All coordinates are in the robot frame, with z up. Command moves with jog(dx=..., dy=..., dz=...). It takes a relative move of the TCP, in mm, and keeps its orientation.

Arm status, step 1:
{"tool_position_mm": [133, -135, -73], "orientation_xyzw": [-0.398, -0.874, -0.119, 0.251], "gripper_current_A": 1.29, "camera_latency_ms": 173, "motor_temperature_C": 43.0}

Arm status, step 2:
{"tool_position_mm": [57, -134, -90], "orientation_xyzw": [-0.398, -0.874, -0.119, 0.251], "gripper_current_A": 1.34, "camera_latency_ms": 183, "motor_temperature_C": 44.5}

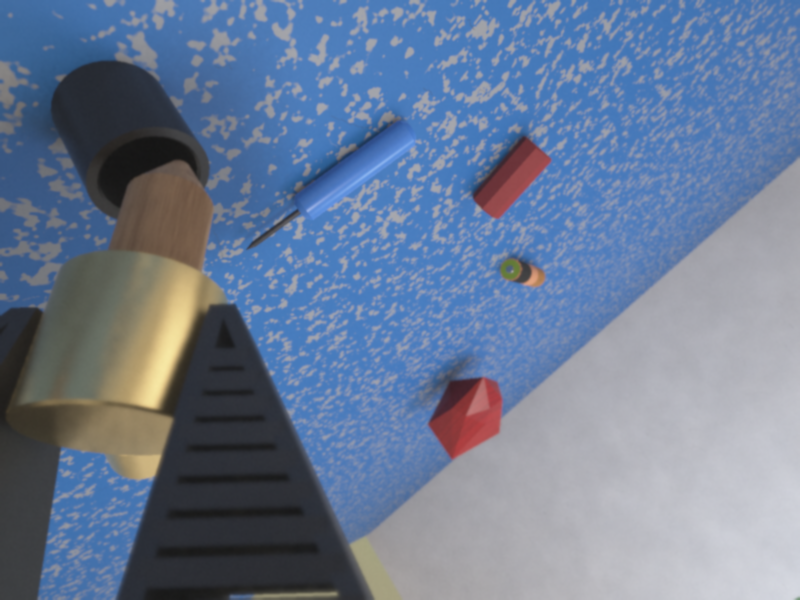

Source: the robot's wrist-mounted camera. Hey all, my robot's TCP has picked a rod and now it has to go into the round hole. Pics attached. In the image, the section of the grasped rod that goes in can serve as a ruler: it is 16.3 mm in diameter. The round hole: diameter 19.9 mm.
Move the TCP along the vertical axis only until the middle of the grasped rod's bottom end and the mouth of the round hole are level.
jog(dx=0, dy=0, dz=-3)

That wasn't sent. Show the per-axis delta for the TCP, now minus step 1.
[-76, 1, -17]
